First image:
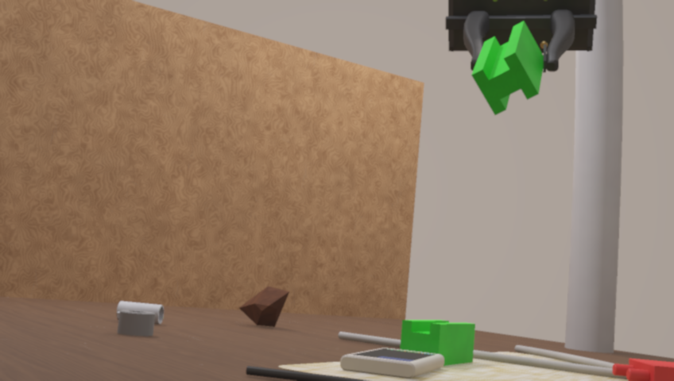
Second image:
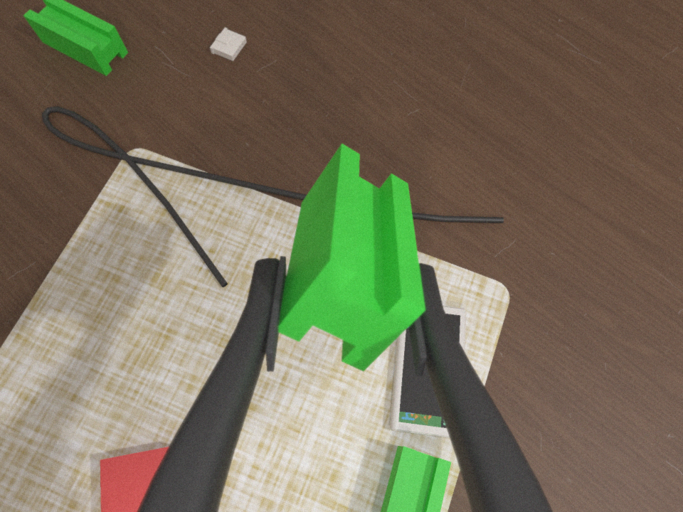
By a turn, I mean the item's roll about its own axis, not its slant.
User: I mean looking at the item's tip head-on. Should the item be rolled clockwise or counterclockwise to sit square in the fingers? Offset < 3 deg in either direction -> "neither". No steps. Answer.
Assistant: clockwise
